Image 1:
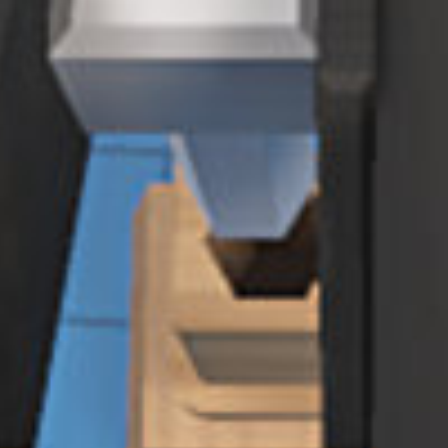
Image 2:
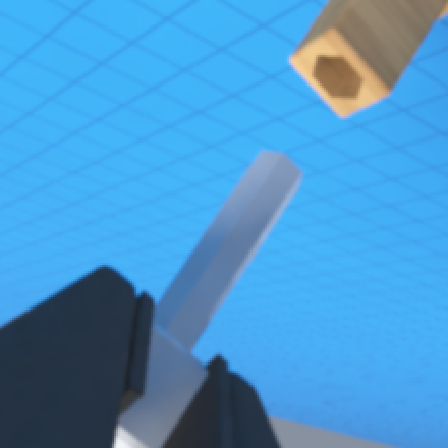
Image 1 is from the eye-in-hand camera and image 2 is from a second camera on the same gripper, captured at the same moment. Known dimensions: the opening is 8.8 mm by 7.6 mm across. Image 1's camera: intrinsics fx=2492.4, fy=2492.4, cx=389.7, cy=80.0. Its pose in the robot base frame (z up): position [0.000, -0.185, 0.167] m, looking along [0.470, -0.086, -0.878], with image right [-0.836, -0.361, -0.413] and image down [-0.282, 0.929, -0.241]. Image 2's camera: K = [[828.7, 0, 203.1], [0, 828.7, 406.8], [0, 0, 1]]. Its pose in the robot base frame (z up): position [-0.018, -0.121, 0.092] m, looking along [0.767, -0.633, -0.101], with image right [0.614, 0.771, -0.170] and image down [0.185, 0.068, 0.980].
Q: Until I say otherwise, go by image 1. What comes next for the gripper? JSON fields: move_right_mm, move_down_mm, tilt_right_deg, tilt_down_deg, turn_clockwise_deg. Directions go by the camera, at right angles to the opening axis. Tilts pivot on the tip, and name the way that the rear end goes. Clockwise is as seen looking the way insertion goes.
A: {"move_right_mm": 0.4, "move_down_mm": -0.2, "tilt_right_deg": 0, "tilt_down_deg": 0, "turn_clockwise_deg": 0}
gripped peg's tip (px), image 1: [250, 179]
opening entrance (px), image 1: [271, 240]
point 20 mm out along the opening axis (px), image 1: [255, 167]
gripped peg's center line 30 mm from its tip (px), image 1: [213, 30]
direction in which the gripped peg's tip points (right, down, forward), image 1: [0.00, 0.26, 0.97]
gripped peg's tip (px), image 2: [280, 168]
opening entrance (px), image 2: [337, 77]
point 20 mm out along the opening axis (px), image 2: [269, 178]
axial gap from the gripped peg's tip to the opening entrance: 18 mm
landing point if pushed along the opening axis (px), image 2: [339, 79]
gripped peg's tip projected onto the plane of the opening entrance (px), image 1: [265, 243]
